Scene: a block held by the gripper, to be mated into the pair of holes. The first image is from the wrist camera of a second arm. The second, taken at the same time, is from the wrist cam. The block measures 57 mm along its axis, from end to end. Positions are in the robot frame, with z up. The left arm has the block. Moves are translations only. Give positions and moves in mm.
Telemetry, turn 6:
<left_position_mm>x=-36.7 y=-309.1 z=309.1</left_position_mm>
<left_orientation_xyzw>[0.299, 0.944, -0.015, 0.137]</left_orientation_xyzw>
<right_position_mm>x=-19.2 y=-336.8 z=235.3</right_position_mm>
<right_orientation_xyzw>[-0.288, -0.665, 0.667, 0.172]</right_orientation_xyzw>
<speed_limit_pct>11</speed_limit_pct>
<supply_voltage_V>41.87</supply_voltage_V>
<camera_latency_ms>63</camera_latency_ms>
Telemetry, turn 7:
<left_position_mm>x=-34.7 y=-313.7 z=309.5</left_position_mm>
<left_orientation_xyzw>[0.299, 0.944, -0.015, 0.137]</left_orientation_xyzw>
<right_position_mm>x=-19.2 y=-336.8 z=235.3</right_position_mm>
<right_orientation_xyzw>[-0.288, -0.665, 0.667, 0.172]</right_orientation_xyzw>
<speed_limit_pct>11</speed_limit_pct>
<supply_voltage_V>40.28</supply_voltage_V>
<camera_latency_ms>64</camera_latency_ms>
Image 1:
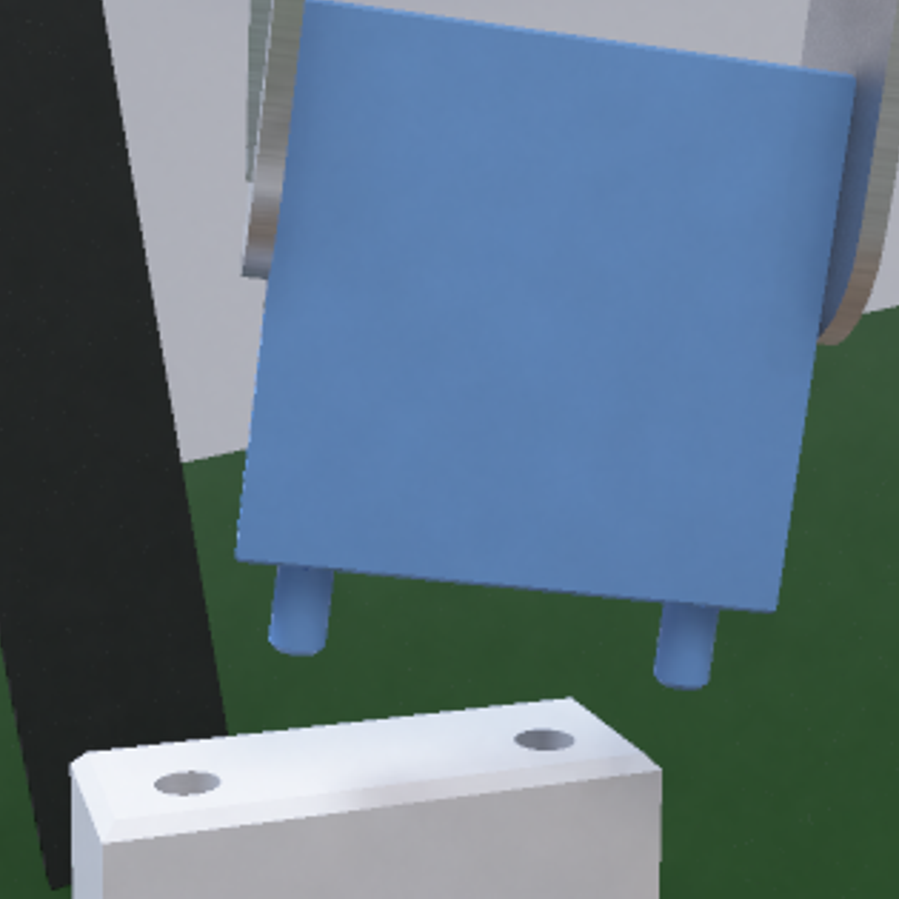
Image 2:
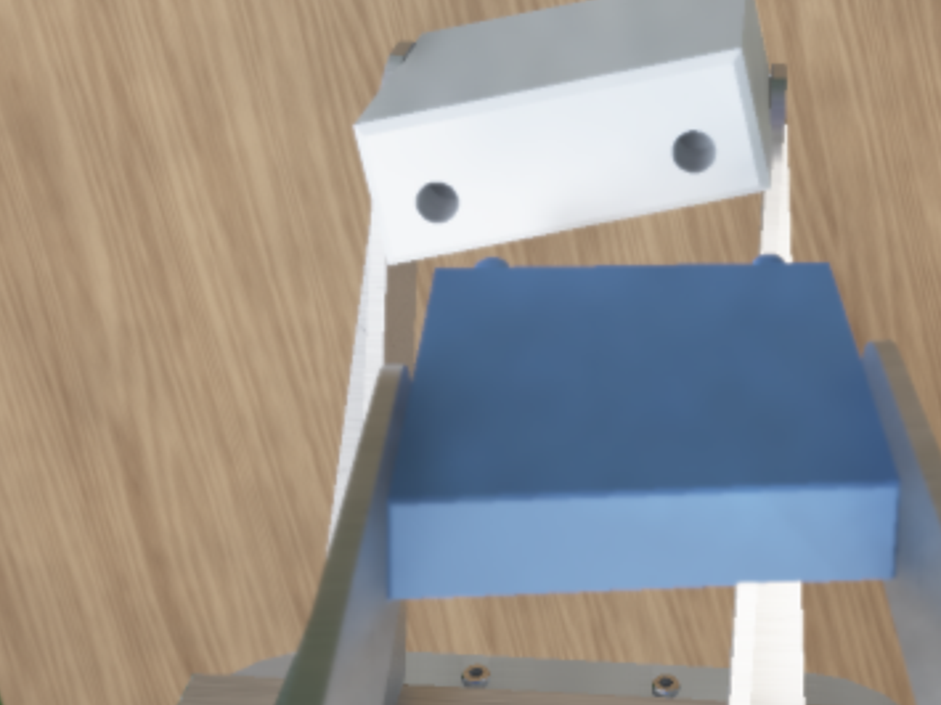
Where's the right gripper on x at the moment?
-19.2 mm
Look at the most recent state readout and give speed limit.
11%
